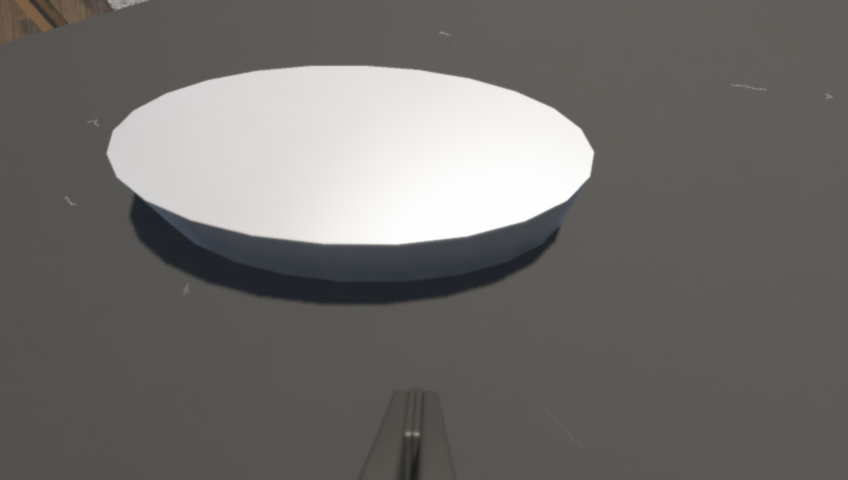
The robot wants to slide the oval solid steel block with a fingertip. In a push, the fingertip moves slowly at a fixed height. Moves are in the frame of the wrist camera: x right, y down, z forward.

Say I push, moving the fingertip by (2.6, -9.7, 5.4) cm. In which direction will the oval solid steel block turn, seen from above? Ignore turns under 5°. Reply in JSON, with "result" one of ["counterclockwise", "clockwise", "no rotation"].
{"result": "counterclockwise"}

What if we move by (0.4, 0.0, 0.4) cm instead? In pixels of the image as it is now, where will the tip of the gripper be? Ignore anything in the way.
(428, 401)

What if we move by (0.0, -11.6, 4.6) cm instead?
(418, 91)
